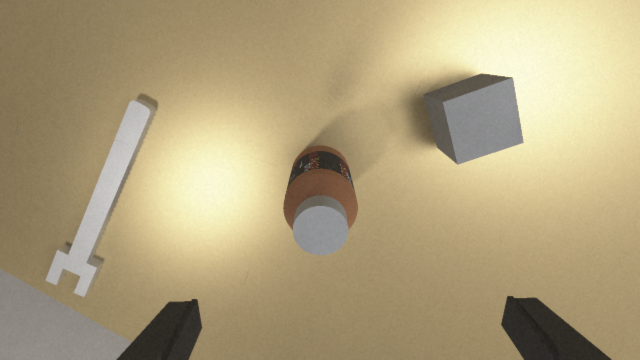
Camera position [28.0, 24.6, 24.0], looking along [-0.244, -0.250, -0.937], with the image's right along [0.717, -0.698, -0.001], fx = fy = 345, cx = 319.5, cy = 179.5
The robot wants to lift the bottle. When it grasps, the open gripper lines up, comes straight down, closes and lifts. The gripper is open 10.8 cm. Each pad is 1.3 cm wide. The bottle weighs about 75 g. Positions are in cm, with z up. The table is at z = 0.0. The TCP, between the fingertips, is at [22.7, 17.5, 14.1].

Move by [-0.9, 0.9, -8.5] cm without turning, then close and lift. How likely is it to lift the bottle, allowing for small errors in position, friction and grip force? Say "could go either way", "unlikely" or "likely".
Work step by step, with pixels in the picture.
Open fingertips: [226, 209] and [409, 207]
Their height above the table: 5.6 cm
Way in: clear.
The fingers overlap it by 3.1 cm from their tips.
Width at the pads: 4.2 cm
Once gripped, the pads press on it head-on.
Weight: about 75 g
Center of mass: [320, 193], 0.2 cm horizontally from the middle of where it's gripped
The pads can hold that.
Answer: likely

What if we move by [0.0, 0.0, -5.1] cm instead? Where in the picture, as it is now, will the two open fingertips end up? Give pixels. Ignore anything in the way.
[234, 239] and [451, 237]

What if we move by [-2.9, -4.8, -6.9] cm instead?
[269, 304] and [449, 302]
